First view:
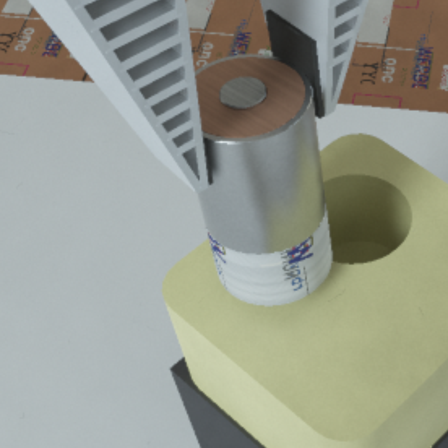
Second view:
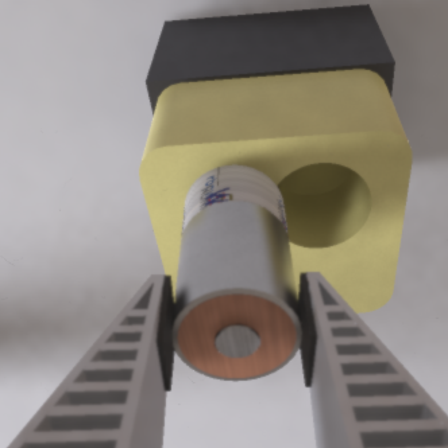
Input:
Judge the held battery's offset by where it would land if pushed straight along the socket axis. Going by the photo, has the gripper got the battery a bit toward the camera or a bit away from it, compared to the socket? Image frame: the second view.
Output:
A bit toward the camera, 3.8 mm.
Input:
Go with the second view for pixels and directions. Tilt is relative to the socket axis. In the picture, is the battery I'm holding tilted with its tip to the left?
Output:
Yes
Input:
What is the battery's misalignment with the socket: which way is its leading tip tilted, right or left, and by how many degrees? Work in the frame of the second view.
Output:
Left, 2 degrees
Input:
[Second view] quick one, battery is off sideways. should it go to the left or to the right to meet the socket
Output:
to the right
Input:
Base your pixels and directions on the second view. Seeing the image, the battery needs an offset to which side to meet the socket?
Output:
The right
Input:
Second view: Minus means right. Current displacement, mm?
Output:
28.9 mm
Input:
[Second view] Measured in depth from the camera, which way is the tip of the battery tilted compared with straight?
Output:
Away from the camera
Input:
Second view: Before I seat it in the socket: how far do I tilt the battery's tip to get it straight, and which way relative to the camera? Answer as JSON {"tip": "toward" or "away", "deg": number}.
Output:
{"tip": "toward", "deg": 4}
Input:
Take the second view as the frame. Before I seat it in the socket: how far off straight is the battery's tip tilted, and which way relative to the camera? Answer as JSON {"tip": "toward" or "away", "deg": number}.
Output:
{"tip": "away", "deg": 4}
